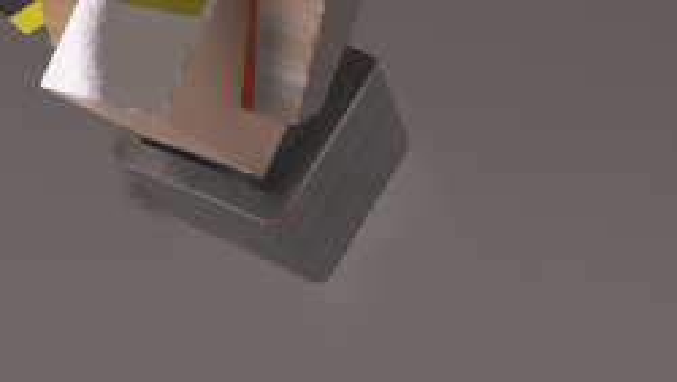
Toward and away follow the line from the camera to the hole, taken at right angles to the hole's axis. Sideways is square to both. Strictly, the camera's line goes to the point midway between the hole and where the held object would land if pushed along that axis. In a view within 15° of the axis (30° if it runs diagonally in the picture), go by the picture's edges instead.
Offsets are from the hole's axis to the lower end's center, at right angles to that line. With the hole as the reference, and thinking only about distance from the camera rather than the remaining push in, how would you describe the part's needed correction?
Further from the camera
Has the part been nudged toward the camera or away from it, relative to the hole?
Toward it
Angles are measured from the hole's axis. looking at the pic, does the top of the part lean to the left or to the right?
left
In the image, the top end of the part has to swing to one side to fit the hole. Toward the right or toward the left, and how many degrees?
Toward the right, 13°
